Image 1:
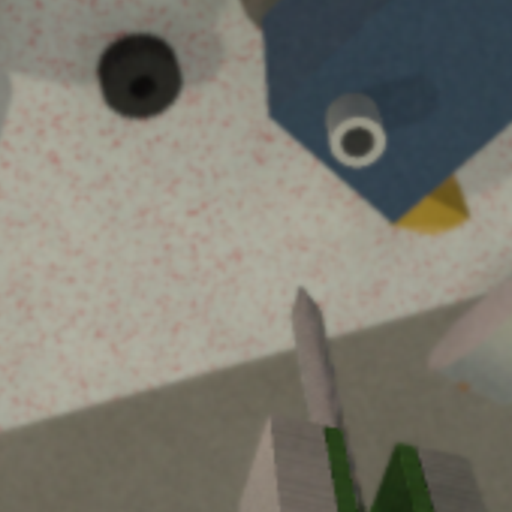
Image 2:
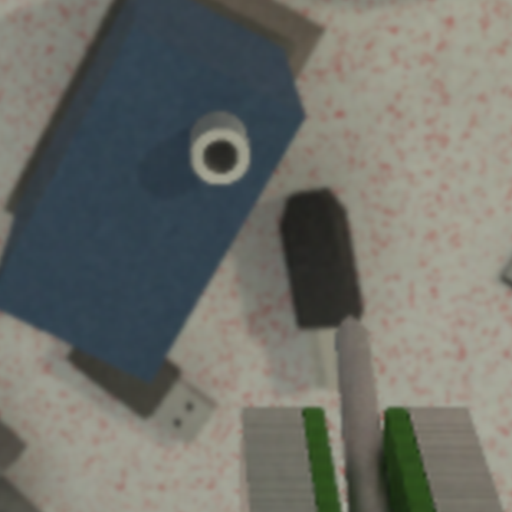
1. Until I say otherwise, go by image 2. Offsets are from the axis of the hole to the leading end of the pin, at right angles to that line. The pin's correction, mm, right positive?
-13 mm
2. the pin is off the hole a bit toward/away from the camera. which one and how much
away, 6 mm
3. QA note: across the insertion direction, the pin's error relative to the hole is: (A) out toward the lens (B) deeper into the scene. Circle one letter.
B
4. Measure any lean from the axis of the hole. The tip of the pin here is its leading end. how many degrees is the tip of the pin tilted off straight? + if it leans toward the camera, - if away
-3°
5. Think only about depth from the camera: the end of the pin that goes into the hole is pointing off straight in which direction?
Away from the camera
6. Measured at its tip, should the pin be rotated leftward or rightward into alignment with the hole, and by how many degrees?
Leftward, 4°
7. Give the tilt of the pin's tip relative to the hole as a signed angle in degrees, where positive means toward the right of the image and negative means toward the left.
+4°
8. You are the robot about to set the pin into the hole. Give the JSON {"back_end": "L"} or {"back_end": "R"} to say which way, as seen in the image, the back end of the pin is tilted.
{"back_end": "L"}
